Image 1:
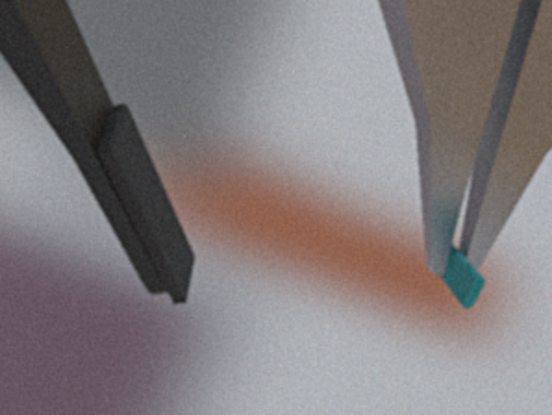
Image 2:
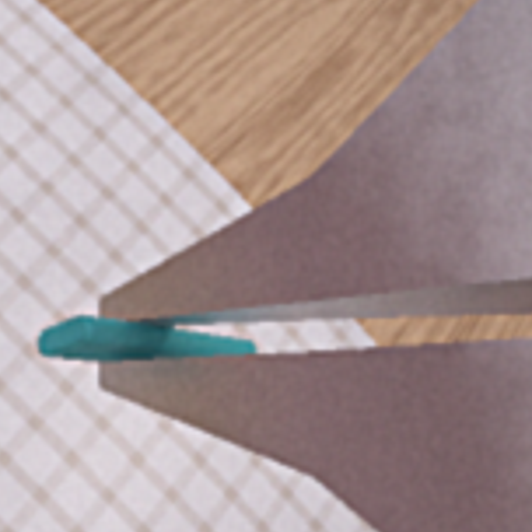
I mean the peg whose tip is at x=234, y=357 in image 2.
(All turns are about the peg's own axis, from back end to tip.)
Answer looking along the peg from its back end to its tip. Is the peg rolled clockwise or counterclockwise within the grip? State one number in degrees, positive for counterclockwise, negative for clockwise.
15
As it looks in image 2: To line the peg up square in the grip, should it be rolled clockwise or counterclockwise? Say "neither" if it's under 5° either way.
clockwise
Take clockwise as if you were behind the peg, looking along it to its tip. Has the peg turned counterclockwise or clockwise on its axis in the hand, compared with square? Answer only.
counterclockwise
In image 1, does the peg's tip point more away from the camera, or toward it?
toward
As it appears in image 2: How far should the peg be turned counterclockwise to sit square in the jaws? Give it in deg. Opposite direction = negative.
-15
